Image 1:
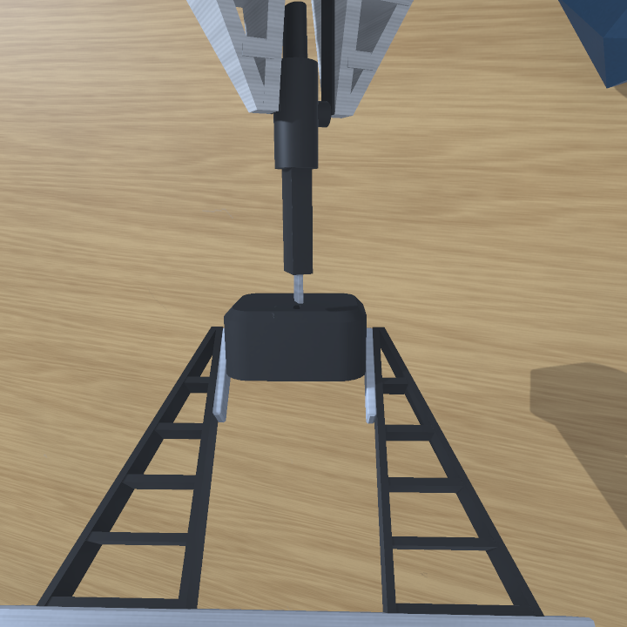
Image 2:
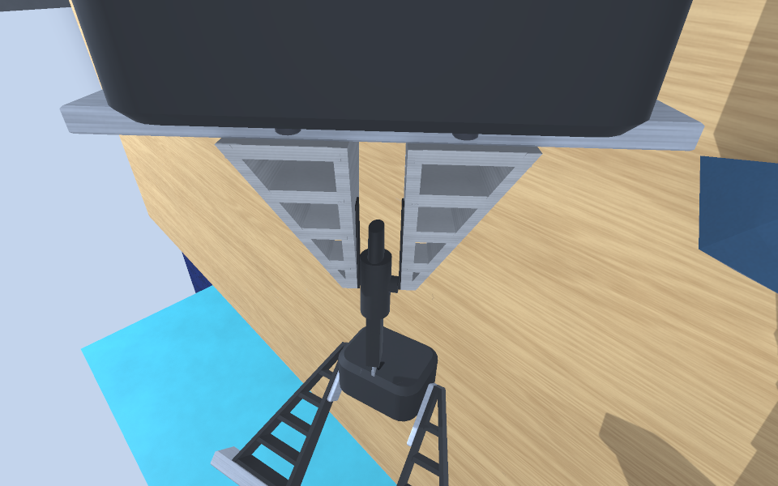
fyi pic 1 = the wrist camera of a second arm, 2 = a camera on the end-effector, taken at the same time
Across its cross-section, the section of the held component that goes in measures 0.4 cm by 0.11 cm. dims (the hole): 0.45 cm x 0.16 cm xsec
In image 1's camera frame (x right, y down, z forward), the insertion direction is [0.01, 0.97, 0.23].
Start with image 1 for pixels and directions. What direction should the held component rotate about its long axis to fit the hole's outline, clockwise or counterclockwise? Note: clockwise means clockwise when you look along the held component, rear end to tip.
Clockwise
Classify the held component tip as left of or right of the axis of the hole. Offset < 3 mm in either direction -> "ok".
ok
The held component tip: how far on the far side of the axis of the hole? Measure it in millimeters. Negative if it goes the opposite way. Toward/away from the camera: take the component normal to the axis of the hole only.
-6
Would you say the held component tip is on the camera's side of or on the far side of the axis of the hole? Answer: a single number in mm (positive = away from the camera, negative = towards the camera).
-6
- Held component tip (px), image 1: (298, 301)
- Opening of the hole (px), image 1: (296, 307)
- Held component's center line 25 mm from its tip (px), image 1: (296, 185)
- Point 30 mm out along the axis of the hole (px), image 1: (294, 174)
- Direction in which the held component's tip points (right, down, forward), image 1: [0.01, 0.97, 0.23]
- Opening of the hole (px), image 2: (380, 365)
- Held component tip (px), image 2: (374, 372)
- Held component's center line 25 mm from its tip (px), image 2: (374, 318)
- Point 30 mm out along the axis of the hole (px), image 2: (382, 301)
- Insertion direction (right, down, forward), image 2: [-0.03, 0.85, 0.53]
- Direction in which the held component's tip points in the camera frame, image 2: [-0.03, 0.85, 0.53]
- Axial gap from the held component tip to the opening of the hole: 2 mm
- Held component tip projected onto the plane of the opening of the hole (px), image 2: (373, 376)
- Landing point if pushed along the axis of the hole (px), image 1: (298, 312)
